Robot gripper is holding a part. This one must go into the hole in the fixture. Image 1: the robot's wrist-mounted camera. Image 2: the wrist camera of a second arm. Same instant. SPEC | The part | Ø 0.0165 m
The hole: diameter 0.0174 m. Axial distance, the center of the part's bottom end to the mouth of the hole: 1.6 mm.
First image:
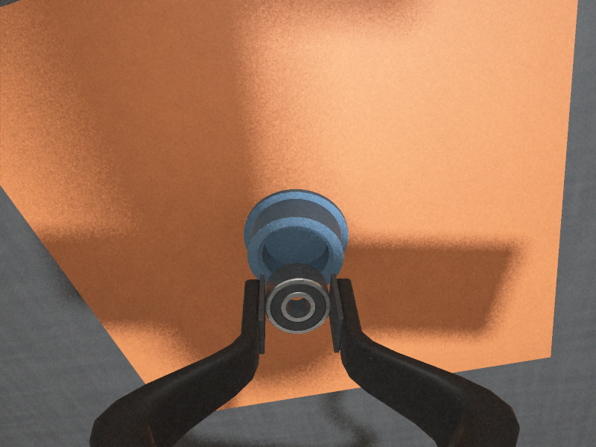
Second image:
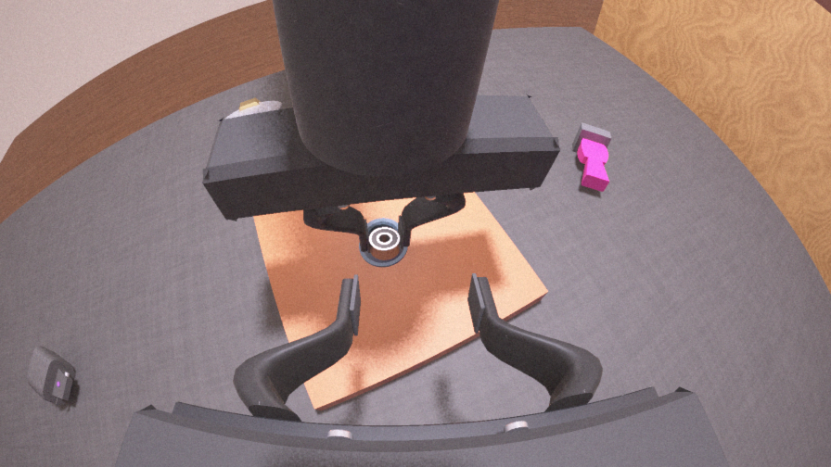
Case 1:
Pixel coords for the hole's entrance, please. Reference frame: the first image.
(295, 258)

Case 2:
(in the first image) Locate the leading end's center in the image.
(296, 290)

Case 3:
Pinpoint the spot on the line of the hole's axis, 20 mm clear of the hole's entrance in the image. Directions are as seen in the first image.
(294, 314)

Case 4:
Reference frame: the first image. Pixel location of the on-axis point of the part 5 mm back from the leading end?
(297, 300)

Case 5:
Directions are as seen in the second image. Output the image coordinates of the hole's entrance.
(382, 235)

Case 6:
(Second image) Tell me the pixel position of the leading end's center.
(384, 248)

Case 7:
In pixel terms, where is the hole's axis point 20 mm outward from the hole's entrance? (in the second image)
(379, 214)

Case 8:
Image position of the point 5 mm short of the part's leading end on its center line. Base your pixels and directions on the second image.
(384, 242)

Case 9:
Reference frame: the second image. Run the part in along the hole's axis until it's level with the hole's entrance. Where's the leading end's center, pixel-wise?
(385, 249)

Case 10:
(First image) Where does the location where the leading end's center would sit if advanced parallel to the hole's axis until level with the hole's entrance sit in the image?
(296, 286)

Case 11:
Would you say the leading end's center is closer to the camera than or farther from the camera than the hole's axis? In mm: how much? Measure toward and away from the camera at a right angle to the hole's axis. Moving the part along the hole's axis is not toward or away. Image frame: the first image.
Farther, 9 mm

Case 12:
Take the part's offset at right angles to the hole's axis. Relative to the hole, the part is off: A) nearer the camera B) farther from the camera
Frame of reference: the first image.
B

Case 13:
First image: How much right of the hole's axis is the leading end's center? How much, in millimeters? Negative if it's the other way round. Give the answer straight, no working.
0

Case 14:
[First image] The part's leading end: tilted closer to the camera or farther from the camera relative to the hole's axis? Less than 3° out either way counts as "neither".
Farther

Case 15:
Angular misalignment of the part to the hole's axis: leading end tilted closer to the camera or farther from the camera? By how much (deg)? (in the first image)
Farther, 10°

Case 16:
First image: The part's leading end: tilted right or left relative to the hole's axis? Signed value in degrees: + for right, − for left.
-4

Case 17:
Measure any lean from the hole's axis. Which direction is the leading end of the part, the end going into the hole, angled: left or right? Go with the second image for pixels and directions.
left
